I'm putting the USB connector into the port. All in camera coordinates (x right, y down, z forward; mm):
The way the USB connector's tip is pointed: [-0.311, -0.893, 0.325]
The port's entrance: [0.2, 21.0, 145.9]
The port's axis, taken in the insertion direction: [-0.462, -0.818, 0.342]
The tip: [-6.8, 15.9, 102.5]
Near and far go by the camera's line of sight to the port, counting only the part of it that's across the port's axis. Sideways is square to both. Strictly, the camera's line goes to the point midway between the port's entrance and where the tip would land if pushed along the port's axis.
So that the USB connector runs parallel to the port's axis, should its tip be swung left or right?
Left

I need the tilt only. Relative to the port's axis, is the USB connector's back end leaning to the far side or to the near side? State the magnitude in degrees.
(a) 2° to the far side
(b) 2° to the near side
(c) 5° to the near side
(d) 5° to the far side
a

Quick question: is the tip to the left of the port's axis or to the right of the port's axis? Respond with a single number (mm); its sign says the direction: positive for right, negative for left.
-7.8

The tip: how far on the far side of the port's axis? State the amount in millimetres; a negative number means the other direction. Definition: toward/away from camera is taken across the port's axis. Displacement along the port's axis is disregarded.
-43.0
